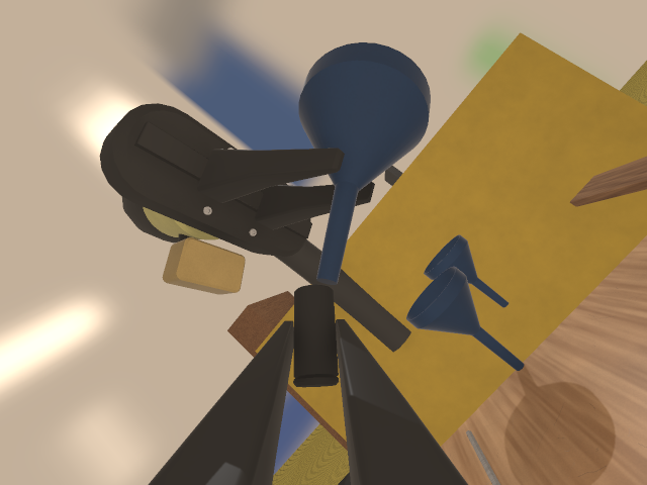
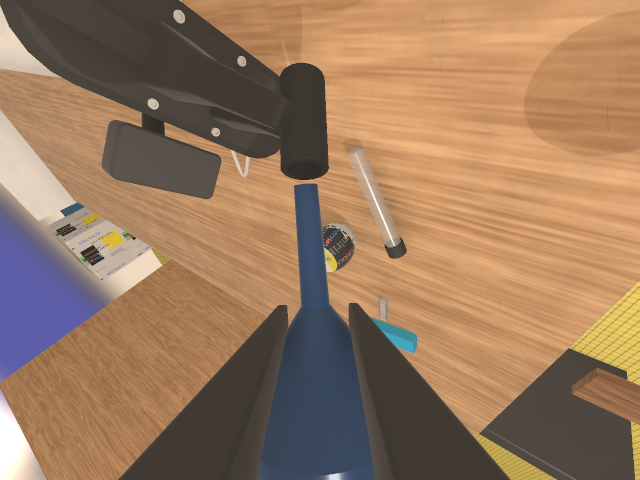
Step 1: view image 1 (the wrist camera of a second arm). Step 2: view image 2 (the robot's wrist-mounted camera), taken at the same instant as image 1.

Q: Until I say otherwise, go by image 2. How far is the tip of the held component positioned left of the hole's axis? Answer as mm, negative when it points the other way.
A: -0.1
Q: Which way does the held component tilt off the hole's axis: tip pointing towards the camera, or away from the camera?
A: Towards
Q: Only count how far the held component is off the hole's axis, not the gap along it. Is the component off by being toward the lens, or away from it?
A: Away from the lens, 6.8 mm.
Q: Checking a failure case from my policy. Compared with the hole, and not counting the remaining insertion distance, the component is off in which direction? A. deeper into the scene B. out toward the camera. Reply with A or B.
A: A
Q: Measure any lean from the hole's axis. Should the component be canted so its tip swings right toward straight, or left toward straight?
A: Right
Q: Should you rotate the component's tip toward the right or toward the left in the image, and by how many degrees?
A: Toward the right, 3.0°
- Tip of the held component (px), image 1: (326, 281)
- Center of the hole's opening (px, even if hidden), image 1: (313, 291)
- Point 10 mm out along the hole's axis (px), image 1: (313, 268)
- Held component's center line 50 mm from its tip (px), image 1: (349, 173)
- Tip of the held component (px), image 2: (305, 185)
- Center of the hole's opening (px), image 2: (304, 170)
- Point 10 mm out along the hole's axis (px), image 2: (305, 200)
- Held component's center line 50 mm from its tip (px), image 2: (317, 325)
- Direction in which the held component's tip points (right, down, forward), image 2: [-0.08, -0.99, -0.11]
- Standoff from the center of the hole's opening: 2.1 mm
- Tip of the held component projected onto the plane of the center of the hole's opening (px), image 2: (305, 179)
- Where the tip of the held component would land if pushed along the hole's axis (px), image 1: (327, 286)
